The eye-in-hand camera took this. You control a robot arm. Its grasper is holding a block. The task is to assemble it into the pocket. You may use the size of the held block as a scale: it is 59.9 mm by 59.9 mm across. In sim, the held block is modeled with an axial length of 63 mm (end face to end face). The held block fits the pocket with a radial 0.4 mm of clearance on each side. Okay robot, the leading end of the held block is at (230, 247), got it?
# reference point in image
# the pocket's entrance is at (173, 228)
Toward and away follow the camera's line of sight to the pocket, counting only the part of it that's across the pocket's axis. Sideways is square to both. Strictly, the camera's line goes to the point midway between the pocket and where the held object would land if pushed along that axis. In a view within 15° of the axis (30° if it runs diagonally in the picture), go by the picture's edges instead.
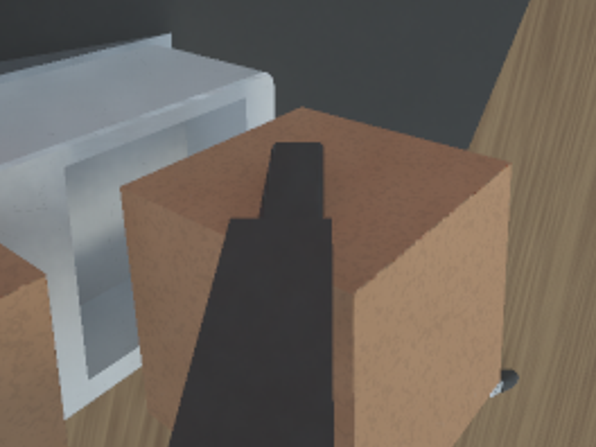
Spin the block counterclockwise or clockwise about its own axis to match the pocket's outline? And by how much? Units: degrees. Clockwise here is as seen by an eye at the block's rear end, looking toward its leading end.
Clockwise, 0.9 degrees

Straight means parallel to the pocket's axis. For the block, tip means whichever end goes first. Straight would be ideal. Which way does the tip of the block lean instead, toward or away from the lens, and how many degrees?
Away from the lens, 2.5°

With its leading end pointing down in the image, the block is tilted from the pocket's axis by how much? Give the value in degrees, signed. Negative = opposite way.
0.3

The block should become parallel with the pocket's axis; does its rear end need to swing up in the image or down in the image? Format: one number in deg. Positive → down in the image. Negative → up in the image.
0.3
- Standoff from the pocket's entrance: 21.6 mm
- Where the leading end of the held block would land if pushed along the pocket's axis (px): (175, 220)
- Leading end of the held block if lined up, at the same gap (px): (227, 255)
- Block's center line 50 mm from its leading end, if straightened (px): (392, 325)
